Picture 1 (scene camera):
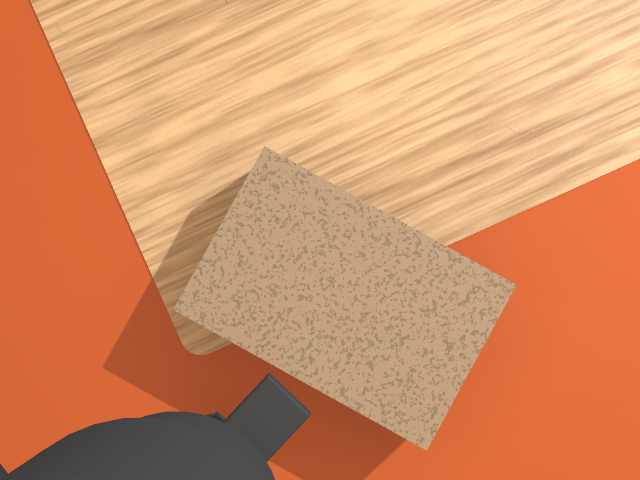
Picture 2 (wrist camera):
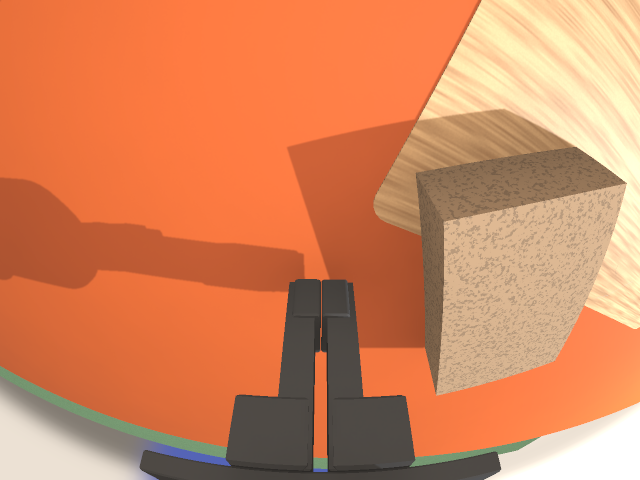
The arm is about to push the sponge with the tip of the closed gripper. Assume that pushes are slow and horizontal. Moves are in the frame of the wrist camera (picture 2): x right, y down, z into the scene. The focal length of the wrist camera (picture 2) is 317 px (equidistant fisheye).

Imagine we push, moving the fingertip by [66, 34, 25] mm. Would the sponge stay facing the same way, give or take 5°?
No

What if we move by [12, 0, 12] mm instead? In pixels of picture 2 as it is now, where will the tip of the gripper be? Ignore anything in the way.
[350, 294]
